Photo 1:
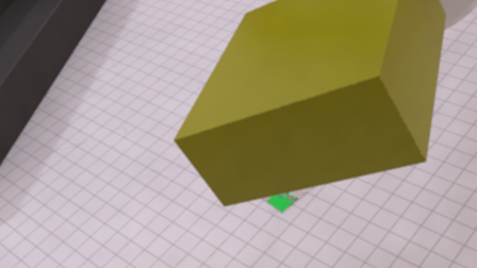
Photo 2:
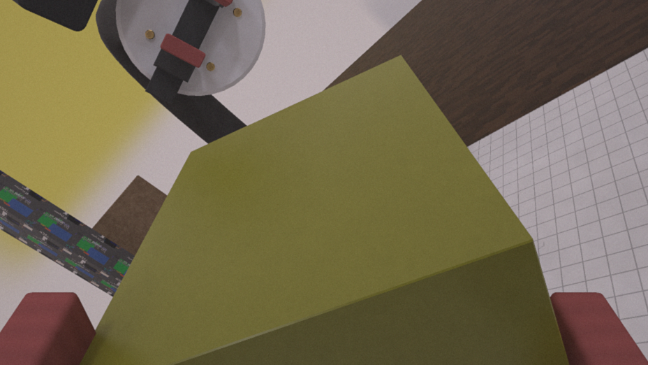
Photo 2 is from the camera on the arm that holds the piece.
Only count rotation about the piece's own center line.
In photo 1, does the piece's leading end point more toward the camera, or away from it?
toward
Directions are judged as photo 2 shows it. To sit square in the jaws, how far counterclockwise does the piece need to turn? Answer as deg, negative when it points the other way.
-26
